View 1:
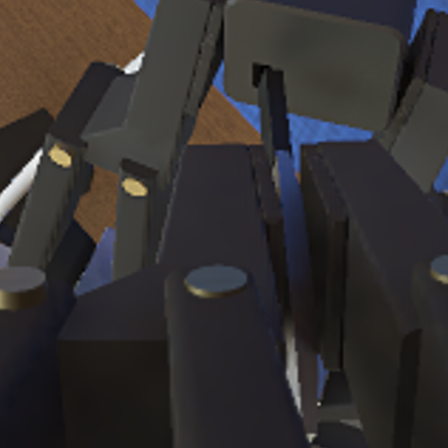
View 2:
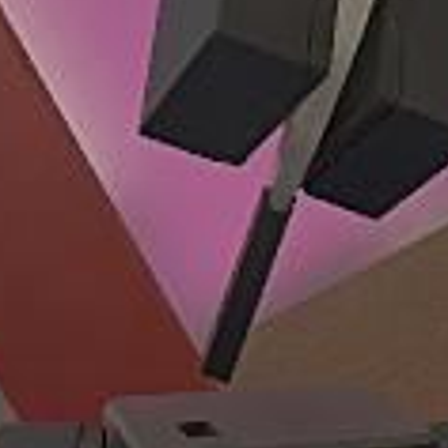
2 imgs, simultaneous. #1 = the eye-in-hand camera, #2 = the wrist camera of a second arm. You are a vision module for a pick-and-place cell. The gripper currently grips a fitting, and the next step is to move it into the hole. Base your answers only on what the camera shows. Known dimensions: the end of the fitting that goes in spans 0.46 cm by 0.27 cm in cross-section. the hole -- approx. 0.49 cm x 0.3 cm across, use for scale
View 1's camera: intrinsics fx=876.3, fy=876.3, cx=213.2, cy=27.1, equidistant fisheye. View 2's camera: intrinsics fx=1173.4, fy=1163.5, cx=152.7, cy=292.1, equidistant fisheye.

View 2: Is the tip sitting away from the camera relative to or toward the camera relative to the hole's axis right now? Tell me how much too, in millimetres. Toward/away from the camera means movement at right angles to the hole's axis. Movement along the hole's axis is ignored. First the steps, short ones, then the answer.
View 2: tip at [213, 374], hole at [197, 429]
View 1: tip at [269, 79], hole at [261, 76]
Let g be the gap along the axis, d the offset away from view 2's camera, and s the offset to the right in view 2
s ≈ 1.3 mm
In view 2 it looks 4.9 mm out along the axis: 0.96 g + 0.27 d = 4.9
In view 1 it looks 0.0 mm out along the axis: 0.69 g - 0.72 d - 0.01 s = 0.0
Solving: g = 4.0 mm, d = 3.8 mm
Answer: 3.8 mm away
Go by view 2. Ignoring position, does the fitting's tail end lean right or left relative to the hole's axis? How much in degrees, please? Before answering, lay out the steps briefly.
Tip at [213, 374]
30 mm back along its center line: [328, 56]
If it were straight, that would be at [213, 34]
The difference has a component of 116.2 px right
At about 11.52 px/mm, that's 116.2 / 11.52 = 10.1 mm
Its tail end leans asin(10.1 / 30) = 20° that way, so its tip points left
Answer: 20 deg right
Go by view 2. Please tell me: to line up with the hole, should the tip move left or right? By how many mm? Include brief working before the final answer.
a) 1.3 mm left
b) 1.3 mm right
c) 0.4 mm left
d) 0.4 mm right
Tip at [213, 374], hole at [197, 429]
Gap along the axis ≈ 4.0 mm
Pushed straight in, it lands at [212, 418]
Its miss has a component of 14.8 px right
Scale that way ≈ 11.41 px/mm
Offset = 14.8 / 11.41 = 1.3 mm
Answer: a
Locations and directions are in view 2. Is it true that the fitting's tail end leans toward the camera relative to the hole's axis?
No
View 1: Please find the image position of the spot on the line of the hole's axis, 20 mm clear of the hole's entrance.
[221, 170]
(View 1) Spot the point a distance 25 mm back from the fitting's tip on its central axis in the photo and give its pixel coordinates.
[283, 218]
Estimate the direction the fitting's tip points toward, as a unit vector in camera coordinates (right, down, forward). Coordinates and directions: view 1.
[-0.03, -0.65, 0.76]
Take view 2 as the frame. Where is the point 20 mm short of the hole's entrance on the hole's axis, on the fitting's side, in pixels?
[198, 198]
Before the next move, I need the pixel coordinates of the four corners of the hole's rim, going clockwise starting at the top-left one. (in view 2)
[174, 423], [207, 421], [221, 436], [187, 438]
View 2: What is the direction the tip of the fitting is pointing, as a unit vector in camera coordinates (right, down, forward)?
[-0.33, 0.94, 0.11]
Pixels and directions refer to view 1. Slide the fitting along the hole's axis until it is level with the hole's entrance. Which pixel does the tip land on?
[277, 62]
